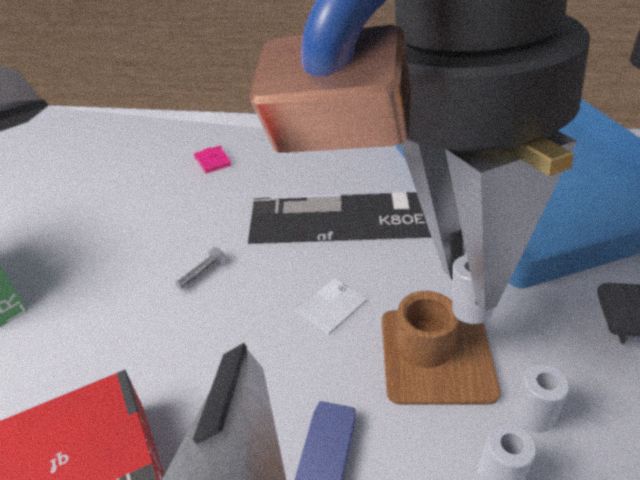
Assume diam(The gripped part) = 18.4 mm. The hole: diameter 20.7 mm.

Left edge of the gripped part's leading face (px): (452, 307)
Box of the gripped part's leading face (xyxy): [452, 296, 493, 323]
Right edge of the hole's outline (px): (450, 316)
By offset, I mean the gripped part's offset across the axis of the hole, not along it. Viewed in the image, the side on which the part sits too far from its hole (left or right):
Right
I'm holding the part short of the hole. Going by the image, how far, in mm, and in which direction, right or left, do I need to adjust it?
20 mm, left
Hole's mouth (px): (428, 312)
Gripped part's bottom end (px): (472, 309)
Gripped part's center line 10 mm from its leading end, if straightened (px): (475, 295)
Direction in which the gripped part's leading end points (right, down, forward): [0.13, 0.81, 0.58]
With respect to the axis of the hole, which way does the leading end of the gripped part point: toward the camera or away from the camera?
Toward
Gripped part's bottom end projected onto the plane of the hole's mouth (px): (471, 314)
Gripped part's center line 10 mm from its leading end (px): (473, 293)
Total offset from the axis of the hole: 20 mm
